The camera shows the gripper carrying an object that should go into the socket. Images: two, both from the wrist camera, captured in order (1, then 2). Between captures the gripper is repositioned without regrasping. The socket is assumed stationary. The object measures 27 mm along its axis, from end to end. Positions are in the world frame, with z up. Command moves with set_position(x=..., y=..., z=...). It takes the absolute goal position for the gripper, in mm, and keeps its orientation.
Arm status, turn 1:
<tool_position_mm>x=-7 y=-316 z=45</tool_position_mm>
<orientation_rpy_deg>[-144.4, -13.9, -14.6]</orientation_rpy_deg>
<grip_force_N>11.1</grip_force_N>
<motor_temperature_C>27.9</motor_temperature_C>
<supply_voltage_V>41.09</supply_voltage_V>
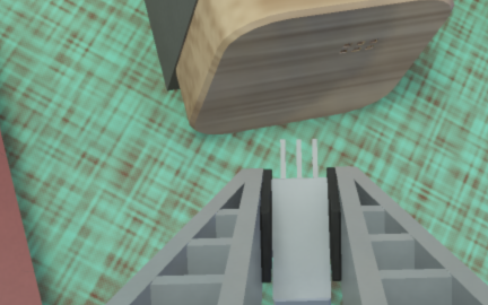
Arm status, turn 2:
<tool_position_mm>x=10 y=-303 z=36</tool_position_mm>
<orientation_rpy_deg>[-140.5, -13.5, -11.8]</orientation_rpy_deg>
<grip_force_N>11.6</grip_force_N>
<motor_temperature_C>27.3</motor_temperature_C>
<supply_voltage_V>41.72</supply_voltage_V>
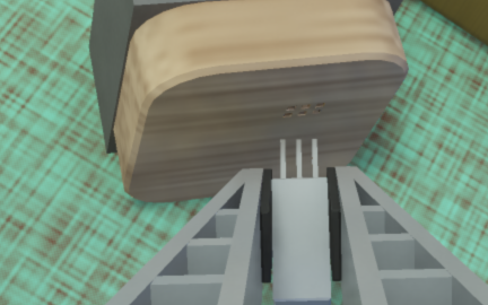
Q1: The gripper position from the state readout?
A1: x=10 y=-303 z=36
